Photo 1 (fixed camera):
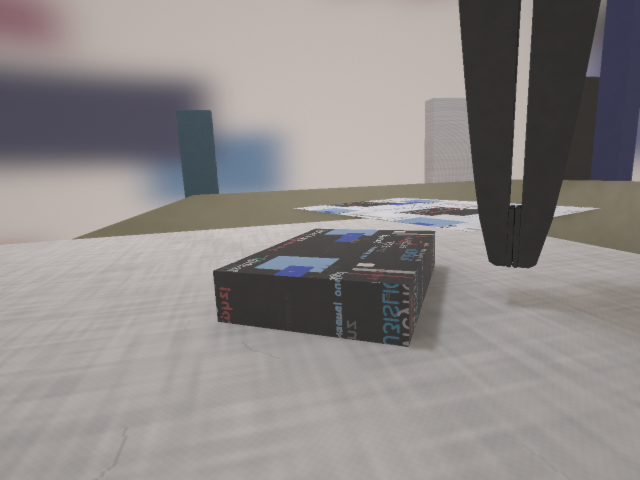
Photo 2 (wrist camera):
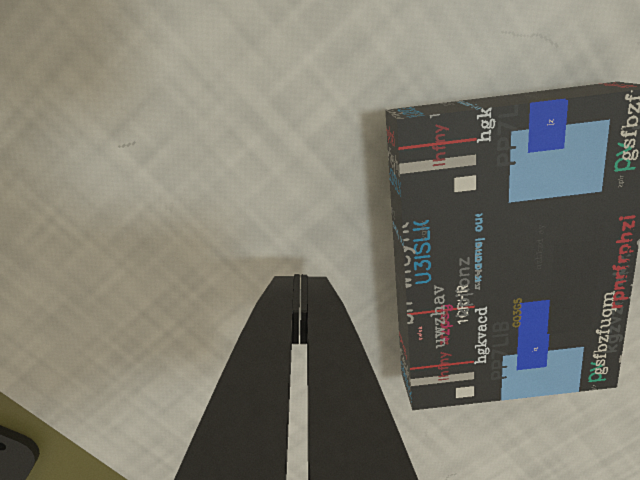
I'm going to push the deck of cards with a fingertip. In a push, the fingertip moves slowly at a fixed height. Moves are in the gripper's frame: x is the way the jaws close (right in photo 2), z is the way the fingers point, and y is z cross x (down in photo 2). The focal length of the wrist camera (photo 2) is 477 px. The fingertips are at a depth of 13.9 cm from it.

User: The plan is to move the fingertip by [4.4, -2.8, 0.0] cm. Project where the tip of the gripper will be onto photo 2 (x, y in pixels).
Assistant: [462, 199]

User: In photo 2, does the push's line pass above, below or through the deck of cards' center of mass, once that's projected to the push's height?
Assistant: Above it

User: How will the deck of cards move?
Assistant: It slides, and turns clockwise by about 25° (seen from above).

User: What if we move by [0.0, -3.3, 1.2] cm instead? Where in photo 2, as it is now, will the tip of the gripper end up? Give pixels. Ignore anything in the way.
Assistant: [302, 169]

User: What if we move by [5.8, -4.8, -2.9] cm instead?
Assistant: [589, 148]
